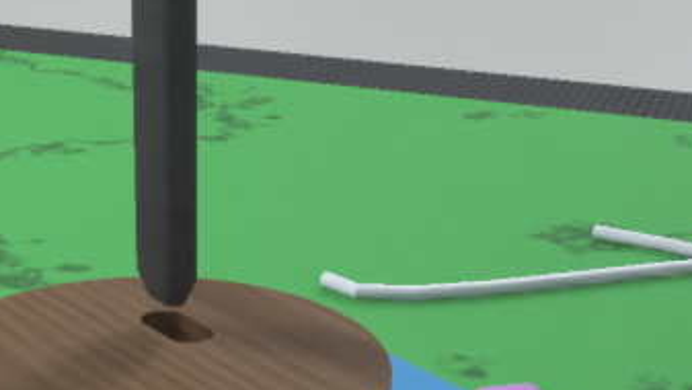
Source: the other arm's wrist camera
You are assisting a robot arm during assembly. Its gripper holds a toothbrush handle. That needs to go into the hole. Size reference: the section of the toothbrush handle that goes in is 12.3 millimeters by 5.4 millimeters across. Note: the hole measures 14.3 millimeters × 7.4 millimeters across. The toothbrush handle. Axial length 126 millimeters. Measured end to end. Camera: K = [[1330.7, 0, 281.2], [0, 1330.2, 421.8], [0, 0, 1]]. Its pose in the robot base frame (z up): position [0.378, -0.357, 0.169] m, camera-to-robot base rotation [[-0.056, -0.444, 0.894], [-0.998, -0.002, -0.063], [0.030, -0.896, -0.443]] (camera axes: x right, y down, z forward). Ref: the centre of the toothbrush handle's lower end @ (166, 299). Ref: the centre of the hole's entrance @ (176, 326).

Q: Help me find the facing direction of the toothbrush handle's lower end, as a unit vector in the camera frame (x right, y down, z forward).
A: [-0.03, 0.90, 0.44]

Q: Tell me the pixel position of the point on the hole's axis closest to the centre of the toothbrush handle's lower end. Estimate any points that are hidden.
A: (176, 299)

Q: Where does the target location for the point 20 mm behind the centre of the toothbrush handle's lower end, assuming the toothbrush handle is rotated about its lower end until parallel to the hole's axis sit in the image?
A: (165, 170)

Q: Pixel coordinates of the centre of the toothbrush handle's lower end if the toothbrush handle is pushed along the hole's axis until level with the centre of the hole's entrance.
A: (166, 326)

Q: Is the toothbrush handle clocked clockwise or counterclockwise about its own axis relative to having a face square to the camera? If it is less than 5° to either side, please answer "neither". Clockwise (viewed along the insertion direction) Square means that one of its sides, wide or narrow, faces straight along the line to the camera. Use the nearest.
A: Counterclockwise

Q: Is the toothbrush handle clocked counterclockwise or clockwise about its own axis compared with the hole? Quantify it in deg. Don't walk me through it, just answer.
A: Clockwise, 2°

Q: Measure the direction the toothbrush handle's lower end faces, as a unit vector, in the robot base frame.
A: [0.00, 0.00, -1.00]

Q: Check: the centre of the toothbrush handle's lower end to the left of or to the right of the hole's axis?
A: Left

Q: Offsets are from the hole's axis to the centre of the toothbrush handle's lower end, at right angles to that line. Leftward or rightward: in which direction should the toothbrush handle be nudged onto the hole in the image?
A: Rightward

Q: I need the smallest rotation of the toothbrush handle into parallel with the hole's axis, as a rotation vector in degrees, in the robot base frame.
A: [0, 0, 0]

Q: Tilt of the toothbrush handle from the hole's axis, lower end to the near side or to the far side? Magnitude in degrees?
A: 0°

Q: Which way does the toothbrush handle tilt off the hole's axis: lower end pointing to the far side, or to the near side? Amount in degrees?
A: 0°

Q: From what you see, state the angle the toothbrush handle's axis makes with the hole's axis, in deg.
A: 0°
